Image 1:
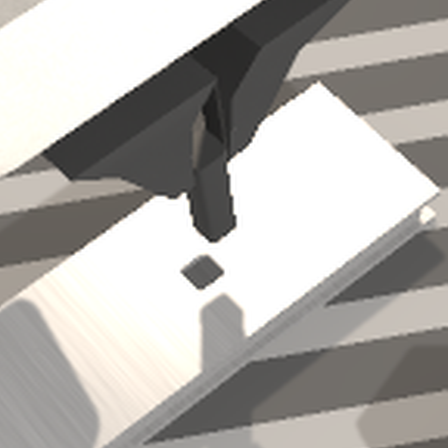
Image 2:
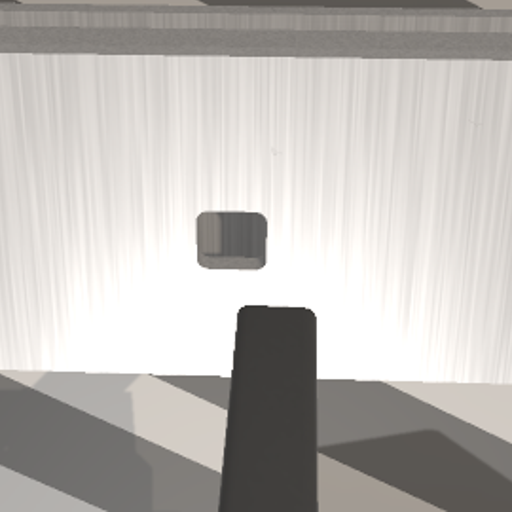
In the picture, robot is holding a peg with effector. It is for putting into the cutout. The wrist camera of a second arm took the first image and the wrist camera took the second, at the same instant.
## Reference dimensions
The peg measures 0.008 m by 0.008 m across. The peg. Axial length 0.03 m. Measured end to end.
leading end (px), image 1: (214, 225)
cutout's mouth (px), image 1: (202, 271)
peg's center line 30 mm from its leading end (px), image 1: (201, 150)
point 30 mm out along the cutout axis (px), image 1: (192, 201)
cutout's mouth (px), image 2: (231, 240)
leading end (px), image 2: (276, 337)
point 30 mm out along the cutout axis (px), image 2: (220, 462)
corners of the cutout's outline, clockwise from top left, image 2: (196, 210), (267, 212), (266, 270), (197, 268)
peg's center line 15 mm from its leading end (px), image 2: (271, 465)
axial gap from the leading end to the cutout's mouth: 15 mm
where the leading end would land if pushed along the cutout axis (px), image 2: (275, 241)
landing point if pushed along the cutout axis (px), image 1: (218, 259)
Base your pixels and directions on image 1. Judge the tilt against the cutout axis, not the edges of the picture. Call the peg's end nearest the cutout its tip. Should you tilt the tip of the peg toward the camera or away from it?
toward
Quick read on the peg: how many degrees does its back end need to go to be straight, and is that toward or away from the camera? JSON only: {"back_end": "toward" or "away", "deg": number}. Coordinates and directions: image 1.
{"back_end": "away", "deg": 2}
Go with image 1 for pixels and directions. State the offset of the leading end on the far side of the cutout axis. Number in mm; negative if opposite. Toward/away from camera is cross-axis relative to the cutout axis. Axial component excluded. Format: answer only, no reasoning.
+3
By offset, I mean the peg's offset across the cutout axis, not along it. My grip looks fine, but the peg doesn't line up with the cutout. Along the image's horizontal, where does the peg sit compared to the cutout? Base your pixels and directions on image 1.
To the right of it.
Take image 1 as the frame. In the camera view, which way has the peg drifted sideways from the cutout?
To the right
